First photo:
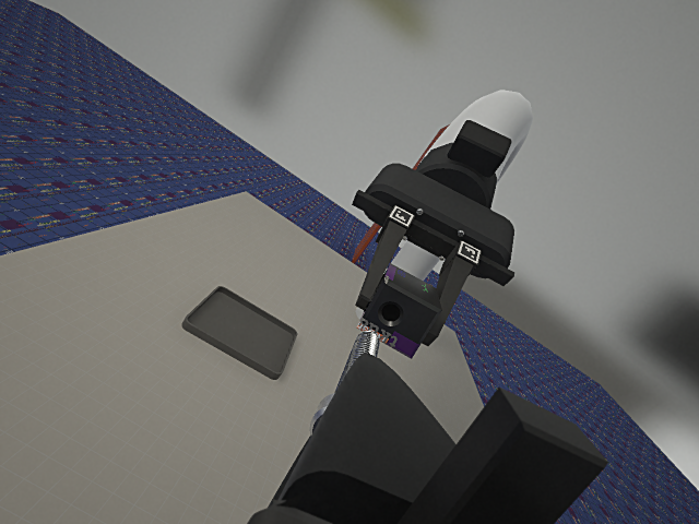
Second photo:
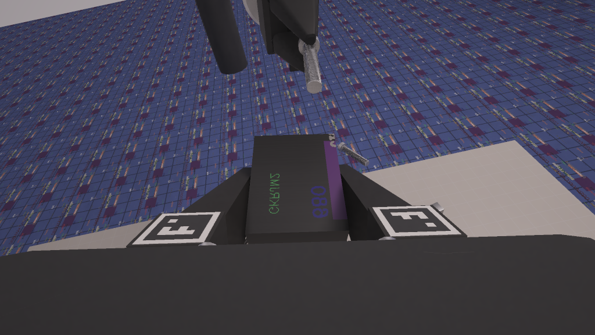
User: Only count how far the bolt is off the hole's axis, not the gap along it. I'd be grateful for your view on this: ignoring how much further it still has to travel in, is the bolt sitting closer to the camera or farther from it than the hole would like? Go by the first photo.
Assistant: closer

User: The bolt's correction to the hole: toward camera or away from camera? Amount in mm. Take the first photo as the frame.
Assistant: Away from camera, 4.3 mm.

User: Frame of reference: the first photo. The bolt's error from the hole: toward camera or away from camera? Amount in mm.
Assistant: Toward camera, 4.3 mm.

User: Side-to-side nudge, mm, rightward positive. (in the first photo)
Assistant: 7.0 mm
